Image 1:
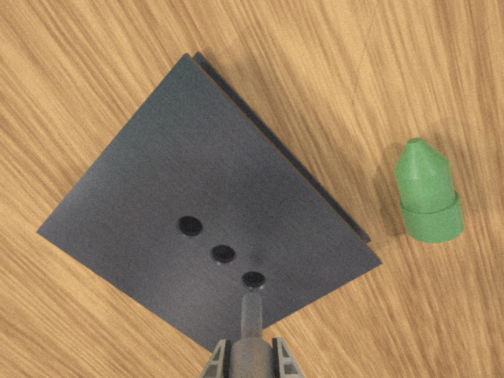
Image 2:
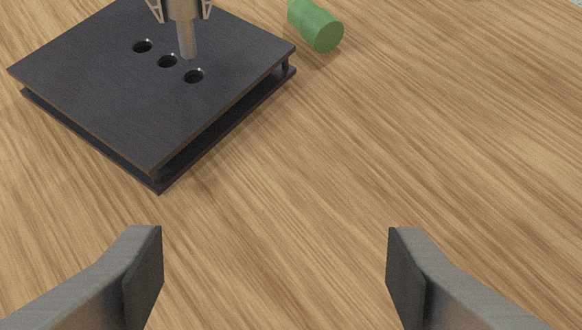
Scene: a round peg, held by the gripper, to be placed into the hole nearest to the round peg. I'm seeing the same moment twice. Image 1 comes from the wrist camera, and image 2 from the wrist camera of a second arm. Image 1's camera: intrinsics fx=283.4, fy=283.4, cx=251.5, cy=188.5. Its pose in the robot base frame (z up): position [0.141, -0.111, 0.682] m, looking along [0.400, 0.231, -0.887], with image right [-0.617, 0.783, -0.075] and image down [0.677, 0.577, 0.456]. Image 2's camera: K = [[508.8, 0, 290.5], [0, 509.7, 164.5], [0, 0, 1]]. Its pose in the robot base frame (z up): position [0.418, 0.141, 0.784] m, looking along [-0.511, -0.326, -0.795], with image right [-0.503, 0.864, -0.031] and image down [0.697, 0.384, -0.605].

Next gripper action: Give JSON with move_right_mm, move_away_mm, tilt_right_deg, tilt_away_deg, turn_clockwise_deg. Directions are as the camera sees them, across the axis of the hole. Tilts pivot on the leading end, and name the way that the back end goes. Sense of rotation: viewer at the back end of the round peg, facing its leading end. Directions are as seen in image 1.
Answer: {"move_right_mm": 0.4, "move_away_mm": 2.2, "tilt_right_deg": -4, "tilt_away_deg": 3, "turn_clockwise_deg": 0}

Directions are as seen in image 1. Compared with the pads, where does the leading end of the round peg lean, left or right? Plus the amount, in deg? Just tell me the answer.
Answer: 0°
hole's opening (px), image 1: (253, 281)
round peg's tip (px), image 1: (251, 291)
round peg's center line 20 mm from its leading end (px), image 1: (251, 321)
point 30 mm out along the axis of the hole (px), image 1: (249, 326)
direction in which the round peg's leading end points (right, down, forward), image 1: [0.00, -0.41, 0.91]
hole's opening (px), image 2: (193, 75)
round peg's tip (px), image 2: (190, 61)
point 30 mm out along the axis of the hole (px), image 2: (184, 37)
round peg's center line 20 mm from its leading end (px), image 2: (186, 35)
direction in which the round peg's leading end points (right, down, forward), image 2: [-0.03, 0.65, 0.76]
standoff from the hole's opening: 9.5 mm
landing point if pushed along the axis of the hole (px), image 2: (192, 73)
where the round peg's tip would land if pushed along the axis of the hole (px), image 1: (253, 278)

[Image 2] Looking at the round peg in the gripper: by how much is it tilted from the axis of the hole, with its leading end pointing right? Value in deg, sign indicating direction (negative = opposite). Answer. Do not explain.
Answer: -4

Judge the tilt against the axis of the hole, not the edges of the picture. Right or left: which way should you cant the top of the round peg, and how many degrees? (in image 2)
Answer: Left, 4 degrees
